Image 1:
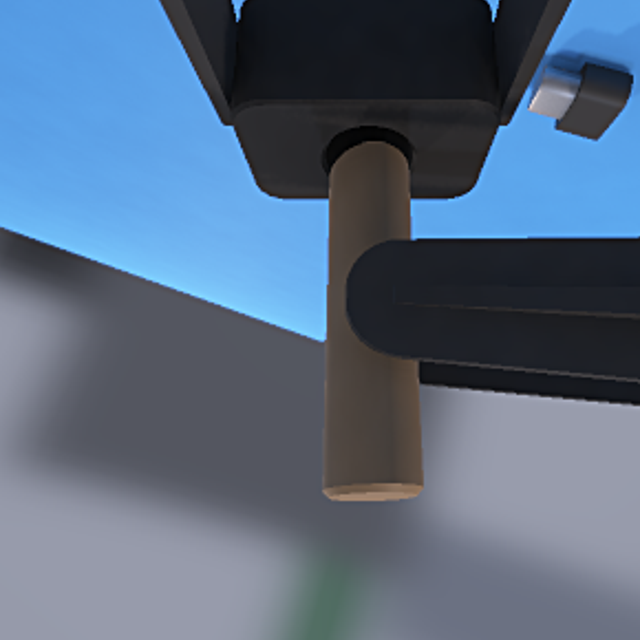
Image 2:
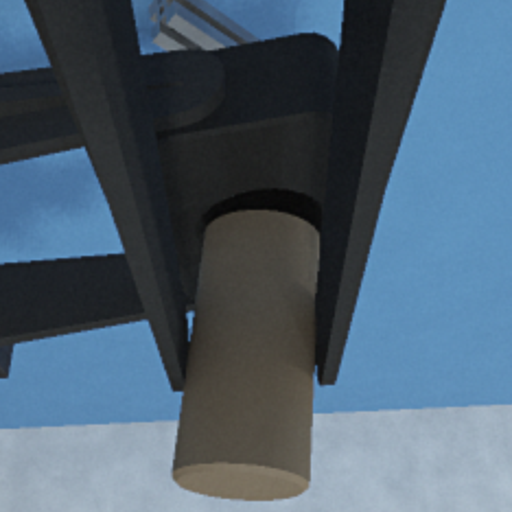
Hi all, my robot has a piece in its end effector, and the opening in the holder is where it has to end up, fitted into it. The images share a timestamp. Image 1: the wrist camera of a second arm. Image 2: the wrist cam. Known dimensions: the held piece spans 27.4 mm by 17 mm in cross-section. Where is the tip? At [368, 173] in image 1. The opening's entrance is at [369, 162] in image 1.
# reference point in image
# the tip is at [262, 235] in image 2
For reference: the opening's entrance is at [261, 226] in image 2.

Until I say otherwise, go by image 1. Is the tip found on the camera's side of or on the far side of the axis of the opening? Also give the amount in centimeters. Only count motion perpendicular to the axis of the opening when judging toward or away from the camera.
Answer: far side, 0.02 cm
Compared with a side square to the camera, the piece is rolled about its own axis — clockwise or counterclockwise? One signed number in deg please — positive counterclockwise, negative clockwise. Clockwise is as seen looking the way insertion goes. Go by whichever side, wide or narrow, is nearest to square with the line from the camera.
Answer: -8.3
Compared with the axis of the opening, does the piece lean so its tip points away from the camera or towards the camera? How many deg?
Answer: away, 6.1°
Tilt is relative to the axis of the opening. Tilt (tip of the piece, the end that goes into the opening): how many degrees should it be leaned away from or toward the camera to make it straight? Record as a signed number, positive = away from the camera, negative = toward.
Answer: -6.1°
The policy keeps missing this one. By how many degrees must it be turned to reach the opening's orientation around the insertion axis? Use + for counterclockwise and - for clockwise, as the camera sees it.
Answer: 7.9°
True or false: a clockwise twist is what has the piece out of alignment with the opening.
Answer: True
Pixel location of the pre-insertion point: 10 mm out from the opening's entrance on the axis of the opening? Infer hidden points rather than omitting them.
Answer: [369, 203]
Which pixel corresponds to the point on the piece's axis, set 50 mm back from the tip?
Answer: [371, 407]
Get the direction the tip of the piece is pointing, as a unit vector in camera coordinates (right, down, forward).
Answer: [-0.01, -0.89, 0.46]
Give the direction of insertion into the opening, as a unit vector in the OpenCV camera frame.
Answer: [-0.01, -0.93, 0.37]
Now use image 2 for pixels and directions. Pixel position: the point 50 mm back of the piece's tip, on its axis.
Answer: [245, 420]
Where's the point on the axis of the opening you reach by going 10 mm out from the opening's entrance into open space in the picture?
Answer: [262, 258]
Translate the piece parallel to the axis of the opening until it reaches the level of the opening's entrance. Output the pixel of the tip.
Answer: [261, 226]
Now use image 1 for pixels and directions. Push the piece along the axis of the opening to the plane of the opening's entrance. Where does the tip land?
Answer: [368, 162]
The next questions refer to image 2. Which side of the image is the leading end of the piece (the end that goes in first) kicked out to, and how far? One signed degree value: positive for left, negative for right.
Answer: -6.1°
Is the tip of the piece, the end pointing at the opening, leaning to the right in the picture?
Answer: Yes
